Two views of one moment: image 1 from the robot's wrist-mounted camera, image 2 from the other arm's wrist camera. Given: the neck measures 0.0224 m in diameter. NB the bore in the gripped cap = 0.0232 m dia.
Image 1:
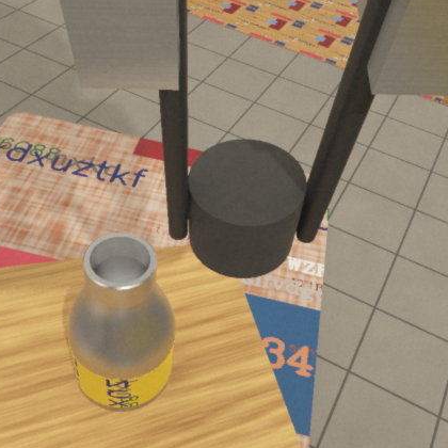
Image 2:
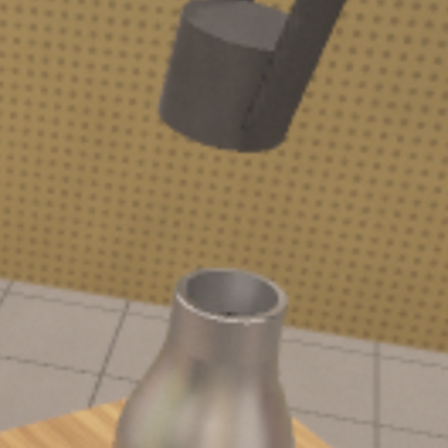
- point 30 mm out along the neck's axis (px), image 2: (258, 146)
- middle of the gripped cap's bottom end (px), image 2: (221, 122)
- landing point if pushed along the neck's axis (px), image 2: (205, 219)
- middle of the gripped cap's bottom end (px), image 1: (240, 236)
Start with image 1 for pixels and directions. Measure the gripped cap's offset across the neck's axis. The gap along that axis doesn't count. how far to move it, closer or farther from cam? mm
farther, 6 mm
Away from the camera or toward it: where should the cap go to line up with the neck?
Away from it
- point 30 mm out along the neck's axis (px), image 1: (118, 183)
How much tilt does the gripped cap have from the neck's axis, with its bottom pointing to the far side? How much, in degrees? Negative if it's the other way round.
+5
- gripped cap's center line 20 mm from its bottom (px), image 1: (246, 183)
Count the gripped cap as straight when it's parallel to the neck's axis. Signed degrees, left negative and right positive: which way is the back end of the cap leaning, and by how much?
-5°
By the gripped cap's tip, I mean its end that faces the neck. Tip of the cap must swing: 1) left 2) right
1
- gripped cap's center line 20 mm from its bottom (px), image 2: (248, 28)
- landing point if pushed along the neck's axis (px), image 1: (228, 285)
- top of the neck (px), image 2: (231, 292)
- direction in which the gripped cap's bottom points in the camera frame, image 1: [0.00, 0.55, 0.84]
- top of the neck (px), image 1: (120, 258)
